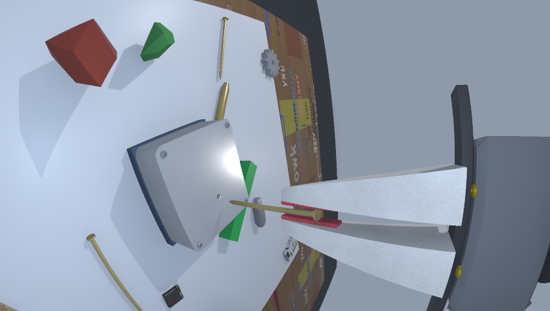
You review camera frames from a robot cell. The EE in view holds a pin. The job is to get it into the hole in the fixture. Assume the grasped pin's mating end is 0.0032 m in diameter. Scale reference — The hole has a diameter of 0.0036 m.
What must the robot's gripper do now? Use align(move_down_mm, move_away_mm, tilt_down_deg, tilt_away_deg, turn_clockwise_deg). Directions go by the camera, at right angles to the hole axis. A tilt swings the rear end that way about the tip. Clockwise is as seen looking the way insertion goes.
align(-2.3, -6.1, -1, 15, 0)
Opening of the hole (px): [218, 196]
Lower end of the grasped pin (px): [229, 201]
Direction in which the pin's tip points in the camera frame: [-0.73, 0.06, 0.68]
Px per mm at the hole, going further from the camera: 0.9
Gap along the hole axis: 5.5 mm
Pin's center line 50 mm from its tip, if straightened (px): [289, 209]
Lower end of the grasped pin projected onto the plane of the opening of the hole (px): [223, 200]
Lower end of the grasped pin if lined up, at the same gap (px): [224, 197]
